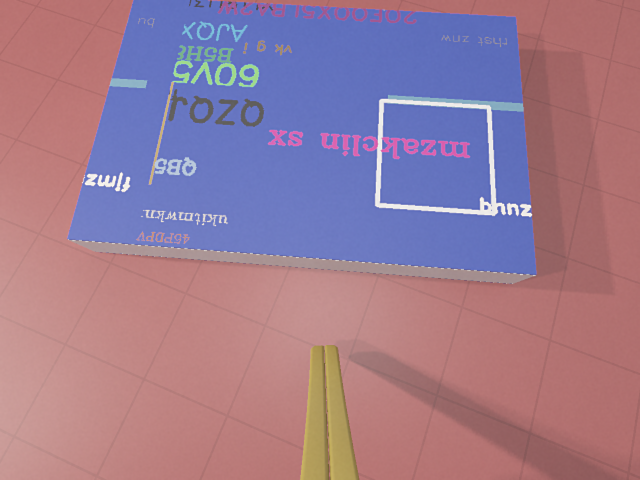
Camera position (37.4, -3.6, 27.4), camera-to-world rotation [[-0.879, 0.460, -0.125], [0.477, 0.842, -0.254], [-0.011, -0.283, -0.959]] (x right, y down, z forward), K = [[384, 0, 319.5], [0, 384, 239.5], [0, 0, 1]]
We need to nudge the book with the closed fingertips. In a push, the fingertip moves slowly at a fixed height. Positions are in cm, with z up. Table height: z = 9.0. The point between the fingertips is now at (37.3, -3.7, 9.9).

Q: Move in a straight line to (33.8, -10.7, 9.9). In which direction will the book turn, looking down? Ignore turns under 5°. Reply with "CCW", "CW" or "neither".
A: neither

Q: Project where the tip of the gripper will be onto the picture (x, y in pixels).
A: (318, 186)

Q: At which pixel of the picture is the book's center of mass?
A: (311, 131)

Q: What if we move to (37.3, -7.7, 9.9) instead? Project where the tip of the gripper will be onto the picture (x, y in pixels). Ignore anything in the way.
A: (284, 271)
